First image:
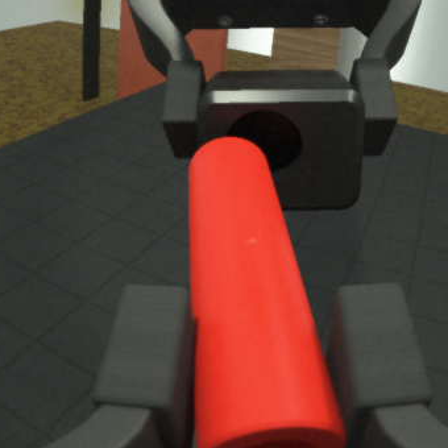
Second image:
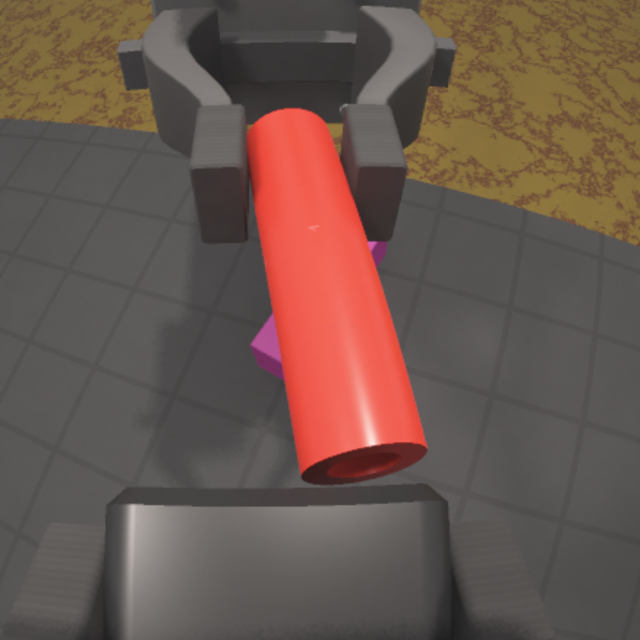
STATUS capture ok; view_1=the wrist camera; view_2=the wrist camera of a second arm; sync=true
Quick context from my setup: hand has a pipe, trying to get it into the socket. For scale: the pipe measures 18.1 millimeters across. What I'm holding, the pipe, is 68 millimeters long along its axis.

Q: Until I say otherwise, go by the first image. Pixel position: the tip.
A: [228, 173]
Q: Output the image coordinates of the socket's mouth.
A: [263, 147]
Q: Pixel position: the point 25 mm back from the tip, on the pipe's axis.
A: [239, 242]
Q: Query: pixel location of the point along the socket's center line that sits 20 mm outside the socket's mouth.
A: [263, 182]
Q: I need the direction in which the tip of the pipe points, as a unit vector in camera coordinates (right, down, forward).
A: [-0.09, -0.41, 0.91]
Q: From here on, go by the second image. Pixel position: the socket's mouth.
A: [310, 496]
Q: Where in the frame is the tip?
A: [364, 465]
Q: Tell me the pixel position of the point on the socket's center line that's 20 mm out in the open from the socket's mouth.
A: [306, 350]
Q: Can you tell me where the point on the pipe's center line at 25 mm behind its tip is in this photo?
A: [331, 315]
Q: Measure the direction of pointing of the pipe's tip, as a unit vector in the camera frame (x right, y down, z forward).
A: [0.13, 0.86, -0.50]
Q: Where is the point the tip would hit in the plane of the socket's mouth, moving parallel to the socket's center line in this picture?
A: [365, 497]
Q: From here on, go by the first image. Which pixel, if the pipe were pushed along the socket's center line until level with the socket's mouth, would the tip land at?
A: [229, 165]
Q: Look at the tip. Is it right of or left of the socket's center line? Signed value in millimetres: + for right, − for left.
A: -7
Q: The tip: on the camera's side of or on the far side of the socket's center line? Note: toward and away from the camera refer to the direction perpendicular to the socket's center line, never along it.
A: far side
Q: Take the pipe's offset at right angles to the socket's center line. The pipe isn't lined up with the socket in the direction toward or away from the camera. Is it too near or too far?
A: Too far
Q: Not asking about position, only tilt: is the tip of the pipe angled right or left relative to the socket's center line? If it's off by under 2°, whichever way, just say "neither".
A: left
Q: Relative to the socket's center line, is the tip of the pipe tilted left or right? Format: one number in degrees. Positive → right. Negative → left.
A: -8
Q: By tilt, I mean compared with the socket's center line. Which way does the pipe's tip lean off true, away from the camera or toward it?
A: Toward
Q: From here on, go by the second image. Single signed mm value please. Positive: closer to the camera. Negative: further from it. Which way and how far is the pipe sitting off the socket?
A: -5
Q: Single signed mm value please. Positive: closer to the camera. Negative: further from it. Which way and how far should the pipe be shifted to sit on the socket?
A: 5
